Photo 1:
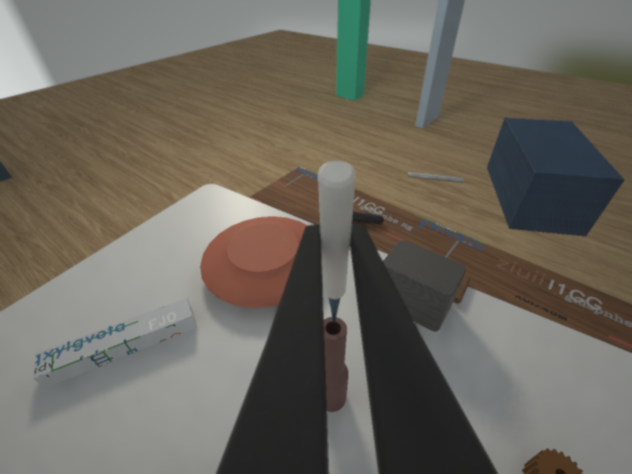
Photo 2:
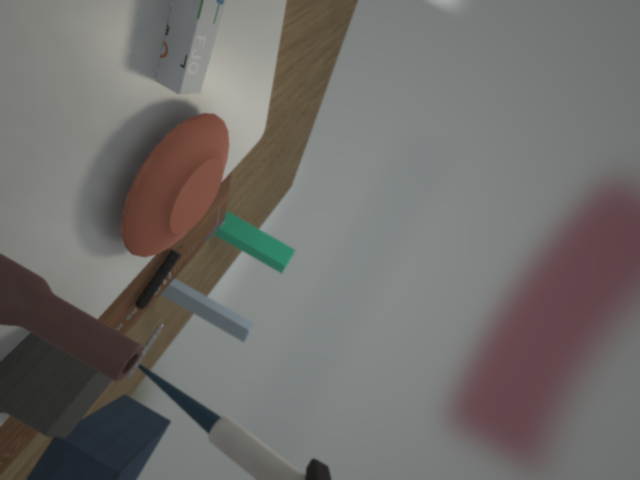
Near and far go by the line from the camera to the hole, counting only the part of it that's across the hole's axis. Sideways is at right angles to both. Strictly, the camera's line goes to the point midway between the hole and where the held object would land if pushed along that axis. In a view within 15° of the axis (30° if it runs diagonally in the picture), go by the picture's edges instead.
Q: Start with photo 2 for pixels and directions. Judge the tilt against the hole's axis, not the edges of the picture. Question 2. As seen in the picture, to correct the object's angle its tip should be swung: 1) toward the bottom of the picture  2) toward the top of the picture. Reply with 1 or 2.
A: 1
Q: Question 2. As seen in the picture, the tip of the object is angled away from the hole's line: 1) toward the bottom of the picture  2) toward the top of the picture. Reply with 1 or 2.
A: 2
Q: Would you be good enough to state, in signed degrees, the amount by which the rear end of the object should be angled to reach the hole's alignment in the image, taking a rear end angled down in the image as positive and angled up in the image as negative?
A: -6°
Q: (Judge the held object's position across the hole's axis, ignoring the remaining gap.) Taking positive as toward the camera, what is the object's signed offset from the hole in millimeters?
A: -2.3 mm
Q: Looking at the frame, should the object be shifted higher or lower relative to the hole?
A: Lower
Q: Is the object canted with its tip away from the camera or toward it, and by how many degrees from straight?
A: Tip away from the camera, 13°
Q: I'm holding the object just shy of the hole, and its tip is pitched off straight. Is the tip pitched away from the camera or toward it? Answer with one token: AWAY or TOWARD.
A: AWAY
